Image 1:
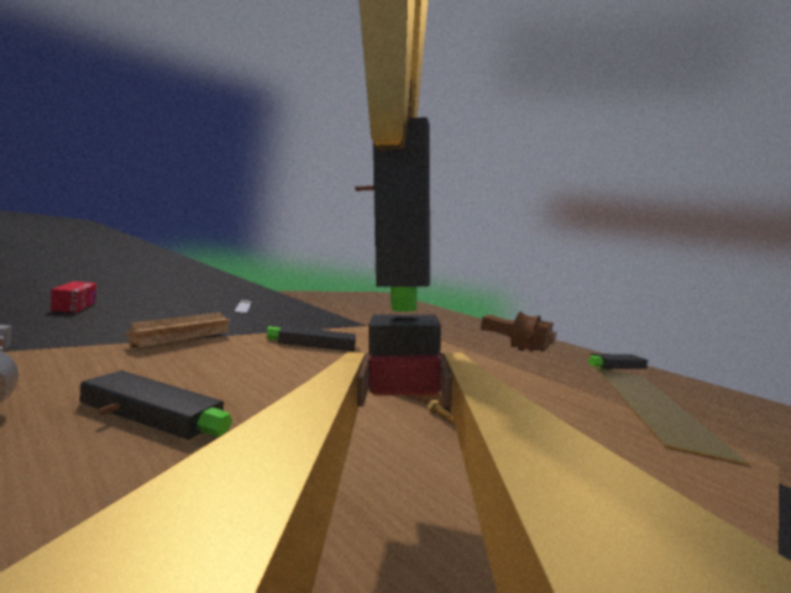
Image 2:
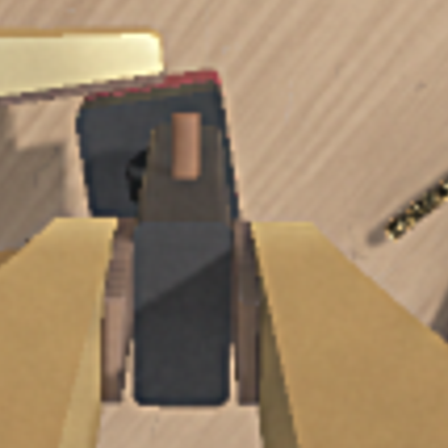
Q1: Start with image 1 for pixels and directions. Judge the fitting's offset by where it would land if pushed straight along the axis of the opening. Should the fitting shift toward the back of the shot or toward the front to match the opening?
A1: Toward the front
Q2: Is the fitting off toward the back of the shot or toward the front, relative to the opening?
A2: Toward the back
